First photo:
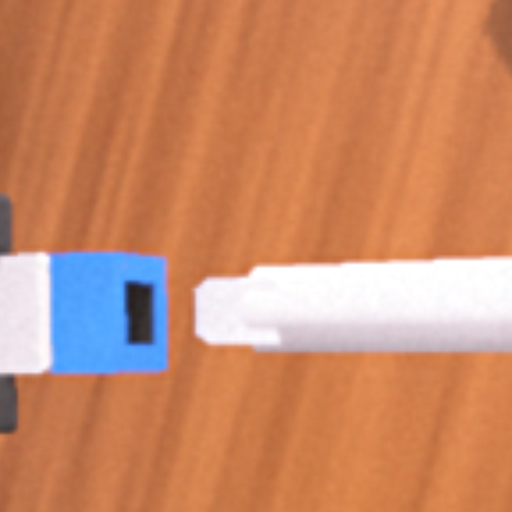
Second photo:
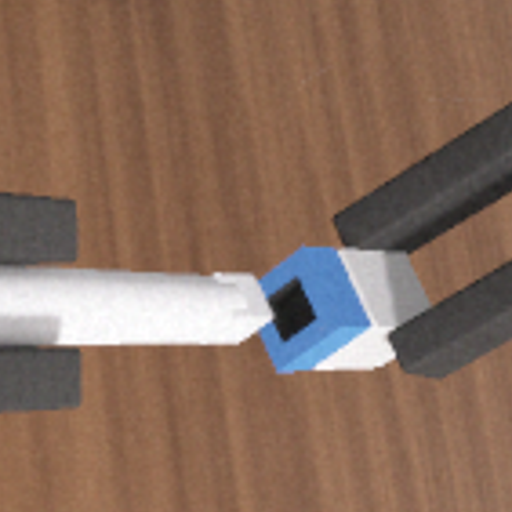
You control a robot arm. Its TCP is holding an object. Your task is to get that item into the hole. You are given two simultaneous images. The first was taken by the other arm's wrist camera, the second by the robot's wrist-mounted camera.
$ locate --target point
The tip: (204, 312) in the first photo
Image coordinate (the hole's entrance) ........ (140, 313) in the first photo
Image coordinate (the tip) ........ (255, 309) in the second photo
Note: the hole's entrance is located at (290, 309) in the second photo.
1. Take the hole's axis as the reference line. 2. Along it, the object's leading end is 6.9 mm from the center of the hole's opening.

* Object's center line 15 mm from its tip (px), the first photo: (352, 309)
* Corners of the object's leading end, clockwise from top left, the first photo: (194, 290), (213, 291), (213, 333), (195, 333)
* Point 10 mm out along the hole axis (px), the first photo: (234, 311)
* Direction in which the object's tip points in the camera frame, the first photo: [-0.92, -0.04, 0.39]
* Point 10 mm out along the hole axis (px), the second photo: (238, 309)
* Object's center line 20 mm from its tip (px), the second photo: (140, 307)
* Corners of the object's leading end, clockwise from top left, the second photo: (237, 303), (260, 285), (273, 315), (250, 332)
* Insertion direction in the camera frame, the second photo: [0.58, -0.10, 0.81]
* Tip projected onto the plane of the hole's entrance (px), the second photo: (290, 309)
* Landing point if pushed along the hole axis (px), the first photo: (140, 313)
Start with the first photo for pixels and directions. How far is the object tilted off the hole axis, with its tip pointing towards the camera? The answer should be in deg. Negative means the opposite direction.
0
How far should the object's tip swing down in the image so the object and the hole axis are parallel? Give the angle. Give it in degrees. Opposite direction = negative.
0
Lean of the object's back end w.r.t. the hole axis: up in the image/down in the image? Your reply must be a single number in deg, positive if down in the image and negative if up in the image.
0
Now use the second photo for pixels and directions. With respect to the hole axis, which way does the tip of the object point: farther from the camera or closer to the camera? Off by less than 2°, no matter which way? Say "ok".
ok
